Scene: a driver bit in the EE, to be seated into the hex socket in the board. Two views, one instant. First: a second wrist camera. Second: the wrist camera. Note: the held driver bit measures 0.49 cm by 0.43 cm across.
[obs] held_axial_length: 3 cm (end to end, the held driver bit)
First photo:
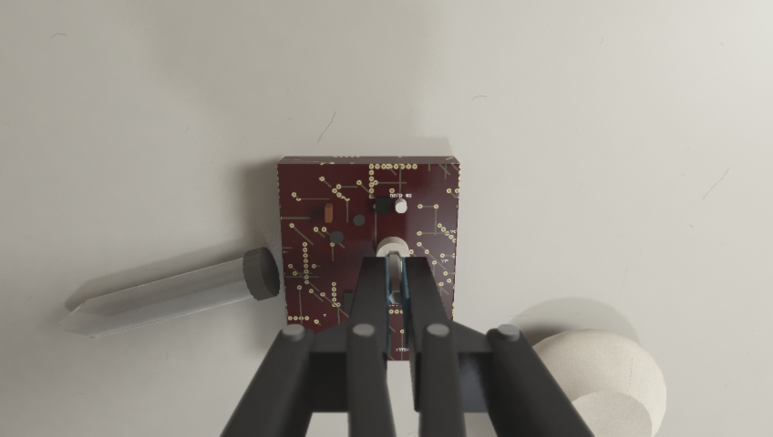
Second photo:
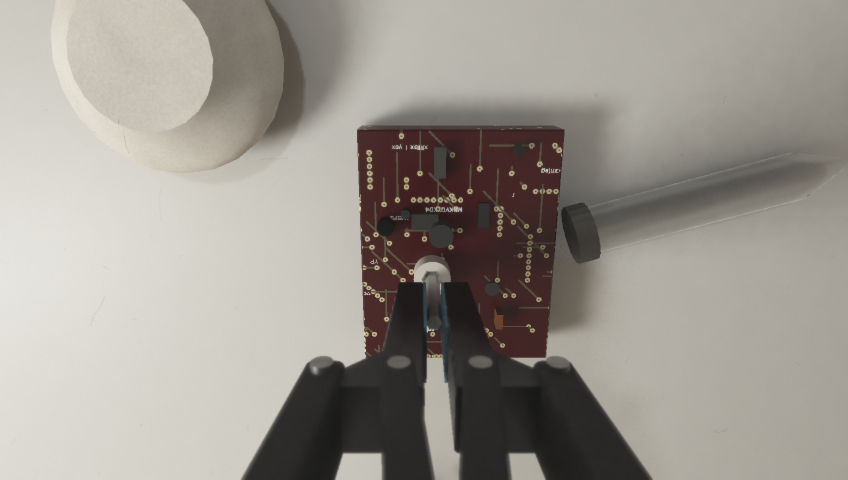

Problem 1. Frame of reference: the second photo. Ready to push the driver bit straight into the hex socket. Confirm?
Yes. It's lined up and straight, so slide it straight in.
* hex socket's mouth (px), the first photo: (393, 258)
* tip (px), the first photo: (393, 259)
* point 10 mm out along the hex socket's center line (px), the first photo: (393, 269)
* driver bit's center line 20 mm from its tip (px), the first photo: (394, 283)
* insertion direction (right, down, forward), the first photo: [0.00, -0.30, 0.95]
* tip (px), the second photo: (431, 281)
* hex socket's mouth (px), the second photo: (432, 279)
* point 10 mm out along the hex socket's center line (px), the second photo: (432, 291)
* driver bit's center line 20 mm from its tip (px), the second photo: (433, 307)
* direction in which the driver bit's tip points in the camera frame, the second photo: [0.00, -0.30, 0.95]
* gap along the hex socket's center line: 1.3 mm
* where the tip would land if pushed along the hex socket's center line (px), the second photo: (431, 279)
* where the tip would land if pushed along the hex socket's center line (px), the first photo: (393, 258)
